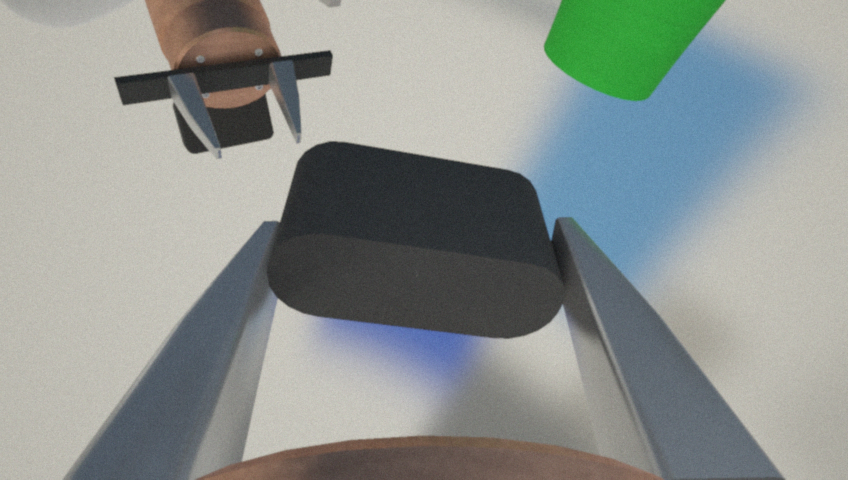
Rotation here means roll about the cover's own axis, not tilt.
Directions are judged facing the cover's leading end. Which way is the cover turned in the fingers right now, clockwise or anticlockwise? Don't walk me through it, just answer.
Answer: anticlockwise
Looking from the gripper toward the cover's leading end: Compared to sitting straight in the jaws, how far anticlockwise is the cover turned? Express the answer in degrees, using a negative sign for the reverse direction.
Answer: -12
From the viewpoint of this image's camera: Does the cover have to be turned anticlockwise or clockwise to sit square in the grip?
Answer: anticlockwise
